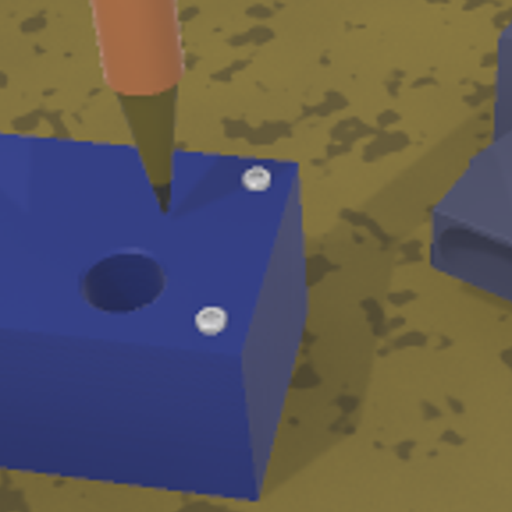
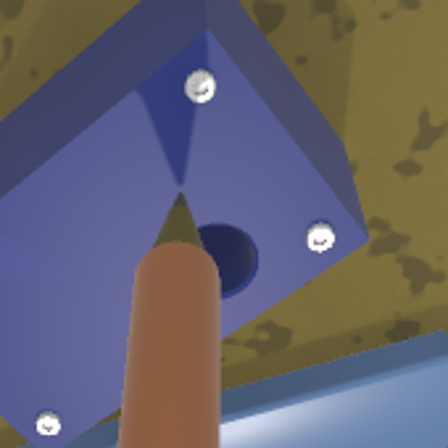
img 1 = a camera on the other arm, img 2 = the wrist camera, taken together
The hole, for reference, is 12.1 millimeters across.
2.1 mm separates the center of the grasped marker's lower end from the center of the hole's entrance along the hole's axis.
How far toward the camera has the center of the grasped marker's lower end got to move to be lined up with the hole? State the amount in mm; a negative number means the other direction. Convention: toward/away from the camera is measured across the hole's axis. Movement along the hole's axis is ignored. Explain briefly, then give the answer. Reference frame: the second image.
The second image: leading end at (180, 196), hole at (215, 262)
The first image: leading end at (165, 211), hole at (123, 279)
Let g be the gap along the axis, d the offset away from the second image's camera, and s the offset to the right in the second image
s ≈ -4.6 mm
In the second image it looks -10.1 mm out along the axis: 0.49 g + 0.87 d + 0.02 s = -10.1
In the first image it looks 9.0 mm out along the axis: 0.7 g - 0.38 d - 0.6 s = 9.0
Solving: g = 2.0 mm, d = -12.7 mm
So: -12.7
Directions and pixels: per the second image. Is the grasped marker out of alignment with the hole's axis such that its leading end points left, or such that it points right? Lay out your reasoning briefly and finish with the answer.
Leading end at (180, 196)
50 mm back along its center line: (172, 378)
If it were straight, that would be at (188, 388)
The difference has a component of 16.0 px left
At about 8.47 px/mm, that's 16.0 / 8.47 = 1.9 mm
Its back end leans asin(1.9 / 50) = 2° that way, so its leading end points right
So: Right
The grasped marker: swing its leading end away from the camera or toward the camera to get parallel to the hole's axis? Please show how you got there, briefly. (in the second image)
If it were straight, the grasped marker would be seen about 26° from end-on
It's seen about 24° from end-on
Its back end leans 26 - 24 = 2° toward the camera, so its leading end points away from the camera
So: Toward
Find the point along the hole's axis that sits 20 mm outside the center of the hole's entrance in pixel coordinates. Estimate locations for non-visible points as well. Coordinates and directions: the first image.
(104, 179)
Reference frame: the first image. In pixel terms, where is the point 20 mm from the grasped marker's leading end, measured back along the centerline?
(149, 105)
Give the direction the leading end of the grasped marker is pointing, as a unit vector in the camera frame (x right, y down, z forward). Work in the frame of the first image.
[0.03, 0.74, 0.67]
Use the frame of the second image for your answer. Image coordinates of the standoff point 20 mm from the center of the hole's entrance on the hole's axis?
(221, 331)
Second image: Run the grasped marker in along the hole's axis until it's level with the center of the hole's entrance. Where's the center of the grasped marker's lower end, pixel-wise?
(180, 190)
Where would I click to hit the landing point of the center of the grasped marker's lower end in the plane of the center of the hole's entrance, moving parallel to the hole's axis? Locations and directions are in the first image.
(166, 220)
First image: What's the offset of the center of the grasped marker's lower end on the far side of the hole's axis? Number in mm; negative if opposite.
10.9
